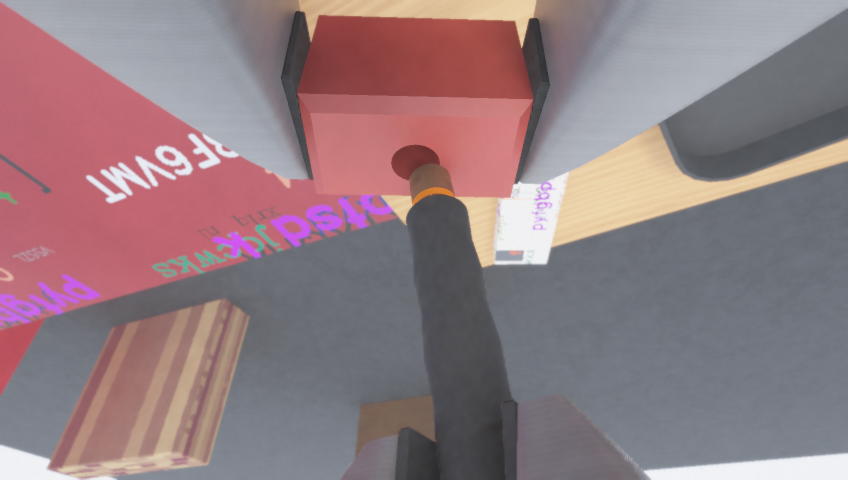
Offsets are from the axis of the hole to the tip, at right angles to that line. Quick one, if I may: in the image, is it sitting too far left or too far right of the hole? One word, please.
right
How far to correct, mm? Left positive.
3 mm
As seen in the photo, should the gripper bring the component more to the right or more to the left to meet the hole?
It should bring it more to the left.
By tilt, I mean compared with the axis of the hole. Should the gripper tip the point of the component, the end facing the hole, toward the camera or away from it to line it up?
Toward the camera
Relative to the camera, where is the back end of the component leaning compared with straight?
Toward the camera
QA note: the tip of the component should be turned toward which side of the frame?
Right
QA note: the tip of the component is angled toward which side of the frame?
Left
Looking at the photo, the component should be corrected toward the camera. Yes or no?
Yes
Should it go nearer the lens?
Yes
